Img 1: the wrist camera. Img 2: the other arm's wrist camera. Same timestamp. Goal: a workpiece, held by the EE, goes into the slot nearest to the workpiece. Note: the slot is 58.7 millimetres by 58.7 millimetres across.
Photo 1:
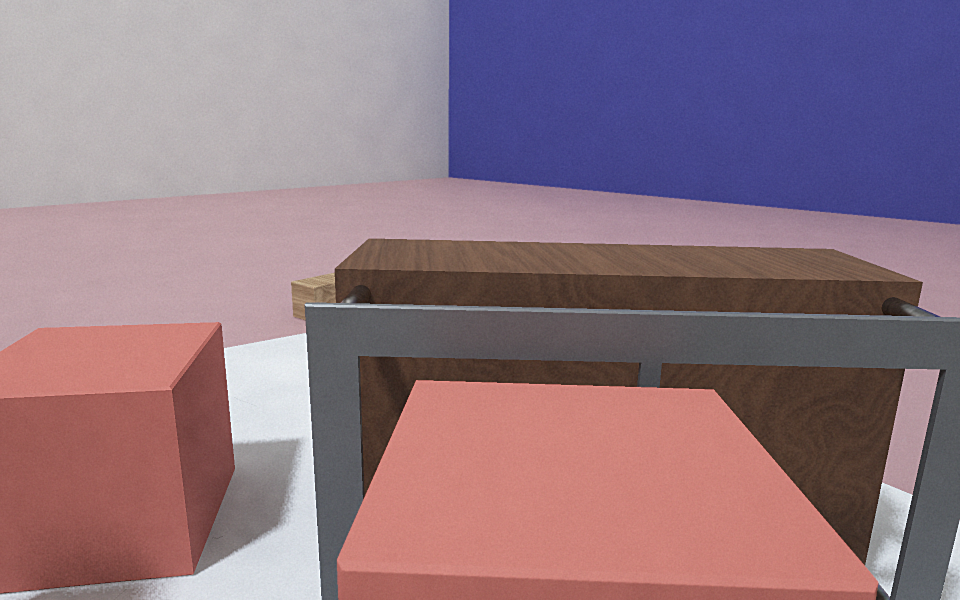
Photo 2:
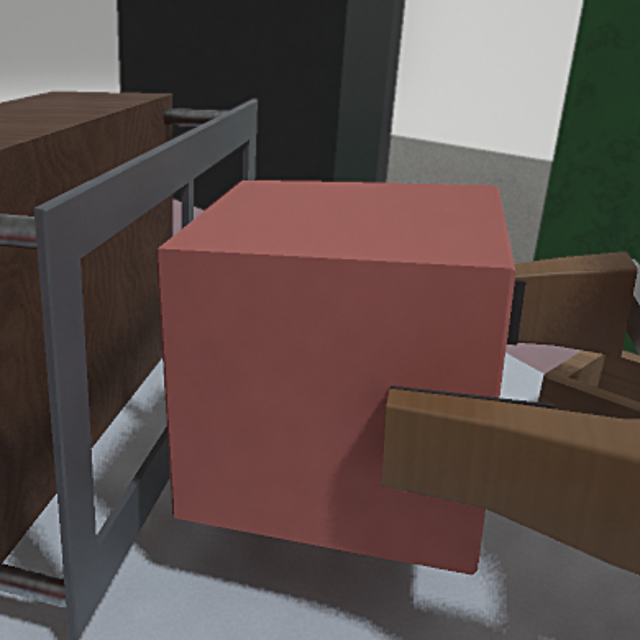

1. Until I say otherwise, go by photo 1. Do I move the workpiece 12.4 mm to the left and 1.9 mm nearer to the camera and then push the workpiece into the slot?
Not yet. Swing the workpiece's tail end 2.9 deg further from the camera, pivoting on its leading end. Then make that move, and guide it straight in.
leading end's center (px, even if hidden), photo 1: (557, 516)
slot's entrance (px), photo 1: (496, 485)
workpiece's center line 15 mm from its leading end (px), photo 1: (562, 562)
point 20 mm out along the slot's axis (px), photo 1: (496, 543)
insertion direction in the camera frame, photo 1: [0.01, -0.26, 0.97]
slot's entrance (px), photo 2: (147, 348)
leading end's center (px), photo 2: (208, 334)
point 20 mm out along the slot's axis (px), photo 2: (239, 361)
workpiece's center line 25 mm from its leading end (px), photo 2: (321, 344)
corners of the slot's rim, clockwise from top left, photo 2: (80, 258), (188, 182), (188, 403), (97, 548)
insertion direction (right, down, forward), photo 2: [-0.95, -0.11, 0.30]
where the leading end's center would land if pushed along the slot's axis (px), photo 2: (166, 328)
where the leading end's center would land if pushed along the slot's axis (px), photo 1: (553, 489)
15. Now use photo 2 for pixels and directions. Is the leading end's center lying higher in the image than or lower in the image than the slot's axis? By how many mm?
higher, 4.9 mm
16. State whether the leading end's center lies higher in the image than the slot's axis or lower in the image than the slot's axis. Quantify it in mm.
higher, 4.9 mm
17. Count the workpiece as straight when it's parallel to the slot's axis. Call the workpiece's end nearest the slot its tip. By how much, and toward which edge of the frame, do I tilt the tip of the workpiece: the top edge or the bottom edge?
1.7° toward the top edge
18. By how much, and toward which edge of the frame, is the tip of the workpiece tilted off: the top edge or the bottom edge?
1.7° toward the bottom edge
